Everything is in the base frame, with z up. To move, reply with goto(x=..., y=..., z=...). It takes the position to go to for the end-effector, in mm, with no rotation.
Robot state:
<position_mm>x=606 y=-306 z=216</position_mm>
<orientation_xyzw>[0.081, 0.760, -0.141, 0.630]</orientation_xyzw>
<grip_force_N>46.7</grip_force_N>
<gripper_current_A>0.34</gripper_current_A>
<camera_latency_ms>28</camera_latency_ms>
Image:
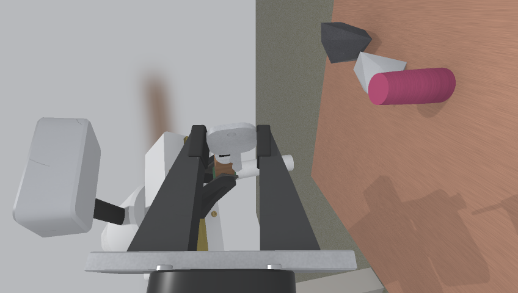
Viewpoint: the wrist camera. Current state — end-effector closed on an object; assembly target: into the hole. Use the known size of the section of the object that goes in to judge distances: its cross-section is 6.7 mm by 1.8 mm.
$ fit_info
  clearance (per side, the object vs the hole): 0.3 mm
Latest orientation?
[0.081, 0.760, -0.141, 0.630]
